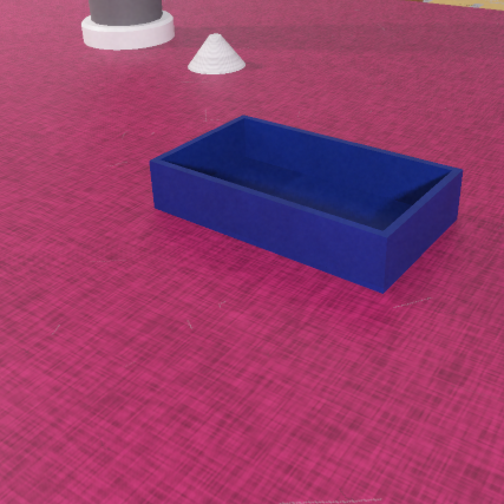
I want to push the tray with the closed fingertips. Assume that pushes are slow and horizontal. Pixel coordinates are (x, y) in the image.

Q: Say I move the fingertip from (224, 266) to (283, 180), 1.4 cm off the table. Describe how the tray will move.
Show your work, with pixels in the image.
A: In the image, it goes mostly up.
The center of mass is at (301, 197). Projected to the push's height, it's at (301, 190).
The push's line passes left of the center of mass.
Pushing up, left of the center of mass, turns it clockwise.
Answer: It slides, and turns clockwise by about 25° (seen from above).
